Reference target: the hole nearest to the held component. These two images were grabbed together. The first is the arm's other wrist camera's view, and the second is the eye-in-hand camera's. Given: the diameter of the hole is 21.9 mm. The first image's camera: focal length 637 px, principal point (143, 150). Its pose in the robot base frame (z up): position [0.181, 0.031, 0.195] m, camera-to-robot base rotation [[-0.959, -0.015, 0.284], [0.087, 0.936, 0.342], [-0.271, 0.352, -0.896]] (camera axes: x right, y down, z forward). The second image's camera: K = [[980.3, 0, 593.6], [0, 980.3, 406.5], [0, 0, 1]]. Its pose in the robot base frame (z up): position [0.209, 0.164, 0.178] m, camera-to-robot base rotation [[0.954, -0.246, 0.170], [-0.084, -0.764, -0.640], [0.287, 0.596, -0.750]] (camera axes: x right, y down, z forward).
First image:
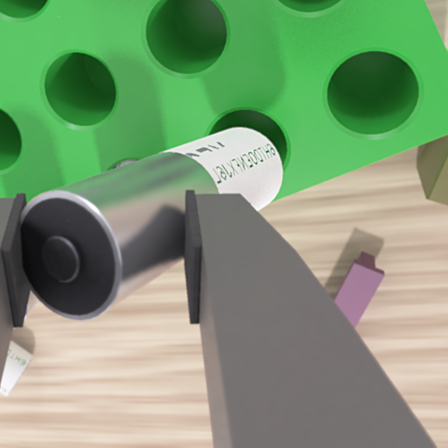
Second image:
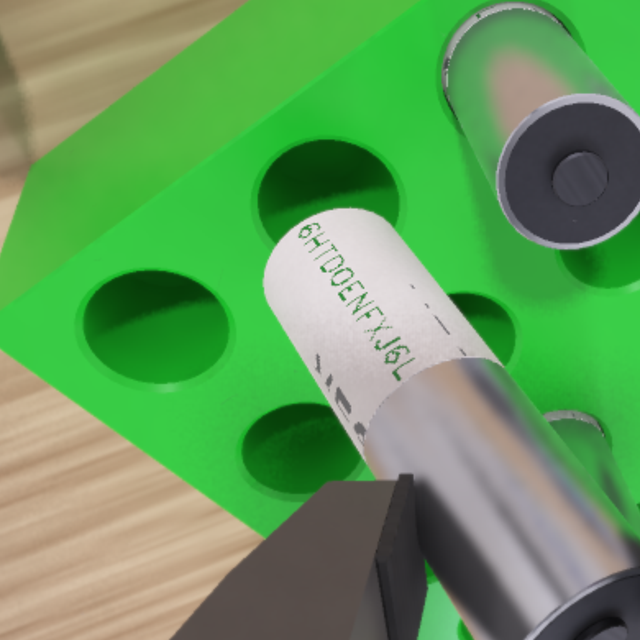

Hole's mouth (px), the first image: (245, 149)
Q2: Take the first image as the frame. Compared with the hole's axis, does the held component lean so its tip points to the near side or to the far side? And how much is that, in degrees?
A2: Far side, 4°
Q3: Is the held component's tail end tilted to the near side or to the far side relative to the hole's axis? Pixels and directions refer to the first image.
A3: Near side
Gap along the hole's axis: 17.2 mm
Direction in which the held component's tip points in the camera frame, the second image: [-0.54, -0.63, 0.56]
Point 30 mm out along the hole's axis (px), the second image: (350, 307)
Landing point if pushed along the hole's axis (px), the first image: (250, 145)
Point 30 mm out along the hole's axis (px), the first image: (229, 194)
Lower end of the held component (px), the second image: (334, 270)
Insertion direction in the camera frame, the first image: [0.27, -0.35, 0.90]
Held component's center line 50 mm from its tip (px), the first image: (133, 223)
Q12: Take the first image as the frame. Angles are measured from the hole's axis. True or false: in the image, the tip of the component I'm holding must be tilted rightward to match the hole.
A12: False
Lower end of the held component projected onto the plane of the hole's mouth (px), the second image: (324, 216)
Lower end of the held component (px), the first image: (242, 169)
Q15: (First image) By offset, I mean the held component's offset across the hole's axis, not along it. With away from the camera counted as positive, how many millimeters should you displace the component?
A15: 1.5 mm
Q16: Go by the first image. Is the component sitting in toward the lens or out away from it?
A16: in
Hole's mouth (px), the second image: (330, 208)
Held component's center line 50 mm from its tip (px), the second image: (501, 507)
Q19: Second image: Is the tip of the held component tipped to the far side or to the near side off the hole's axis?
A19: Near side
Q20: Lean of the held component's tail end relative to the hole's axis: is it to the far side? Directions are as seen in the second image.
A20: Yes
